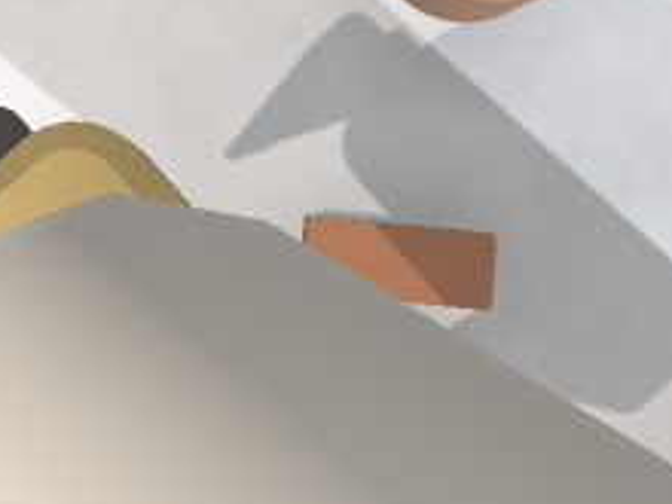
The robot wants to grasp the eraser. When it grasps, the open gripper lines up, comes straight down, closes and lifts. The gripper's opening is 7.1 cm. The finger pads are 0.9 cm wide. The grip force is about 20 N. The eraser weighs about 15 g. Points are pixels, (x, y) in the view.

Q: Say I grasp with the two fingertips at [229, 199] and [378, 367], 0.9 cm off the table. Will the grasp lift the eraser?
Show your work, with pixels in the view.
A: Way in: clear.
The fingers overlap it by 0.4 cm from their tips.
They meet a corner or a slope.
That's too steep for friction to hold.
Answer: No.
